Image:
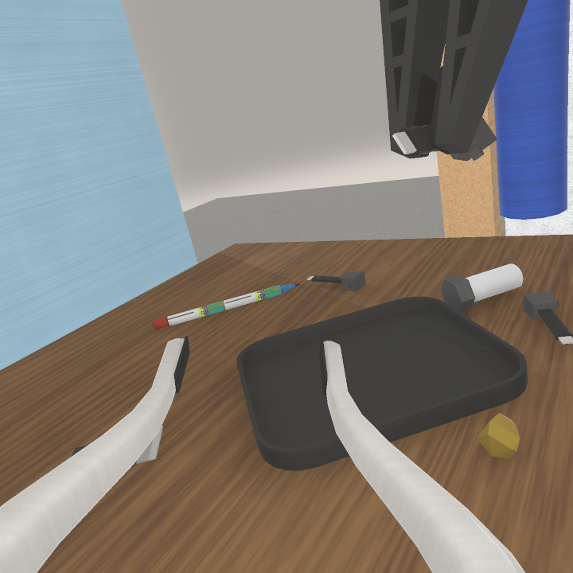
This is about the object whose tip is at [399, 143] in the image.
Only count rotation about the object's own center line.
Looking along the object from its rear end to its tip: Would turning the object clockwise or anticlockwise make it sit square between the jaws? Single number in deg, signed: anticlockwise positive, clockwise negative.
30
